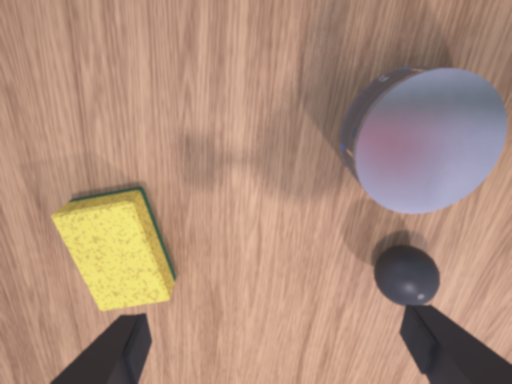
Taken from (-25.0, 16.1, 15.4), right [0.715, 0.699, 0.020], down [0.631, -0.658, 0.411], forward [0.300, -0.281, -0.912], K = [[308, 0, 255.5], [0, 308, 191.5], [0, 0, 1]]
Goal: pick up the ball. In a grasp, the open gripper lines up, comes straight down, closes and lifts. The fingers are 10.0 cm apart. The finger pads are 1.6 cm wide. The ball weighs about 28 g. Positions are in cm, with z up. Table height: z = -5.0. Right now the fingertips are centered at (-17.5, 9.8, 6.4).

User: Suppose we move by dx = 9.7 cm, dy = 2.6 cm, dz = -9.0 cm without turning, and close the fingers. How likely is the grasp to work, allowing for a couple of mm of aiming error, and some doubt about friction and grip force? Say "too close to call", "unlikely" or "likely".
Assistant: likely

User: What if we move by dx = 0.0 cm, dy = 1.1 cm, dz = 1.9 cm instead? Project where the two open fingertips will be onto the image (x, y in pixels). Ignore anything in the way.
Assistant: (152, 357) and (455, 346)

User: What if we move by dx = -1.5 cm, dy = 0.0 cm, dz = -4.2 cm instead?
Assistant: (149, 244) and (347, 238)

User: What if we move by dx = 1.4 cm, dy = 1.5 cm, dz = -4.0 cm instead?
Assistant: (213, 261) and (406, 255)
